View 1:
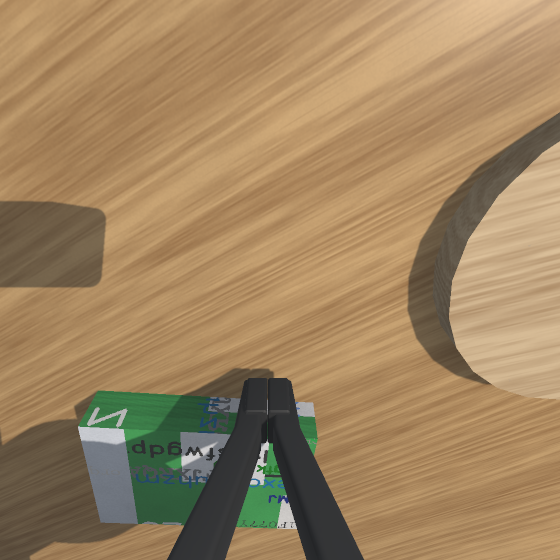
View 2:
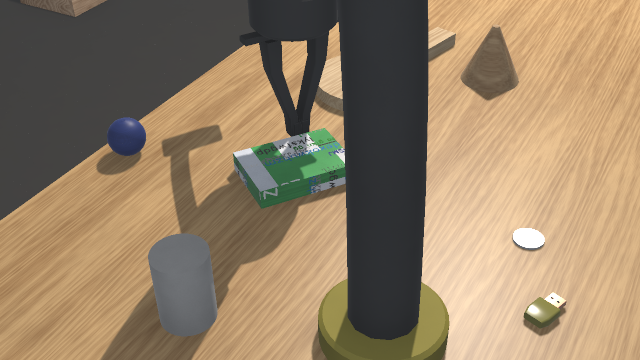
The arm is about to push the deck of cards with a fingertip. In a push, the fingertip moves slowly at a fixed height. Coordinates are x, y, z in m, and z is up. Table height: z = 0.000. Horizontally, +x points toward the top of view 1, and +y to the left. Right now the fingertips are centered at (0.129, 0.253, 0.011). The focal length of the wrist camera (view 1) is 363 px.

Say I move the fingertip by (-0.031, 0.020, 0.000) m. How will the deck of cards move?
It slides along with almost no turn.

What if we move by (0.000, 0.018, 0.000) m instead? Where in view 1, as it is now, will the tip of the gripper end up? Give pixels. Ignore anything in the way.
(221, 393)

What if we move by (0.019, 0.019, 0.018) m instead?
(205, 392)

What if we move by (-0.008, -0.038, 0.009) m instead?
(368, 426)

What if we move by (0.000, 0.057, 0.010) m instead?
(109, 417)
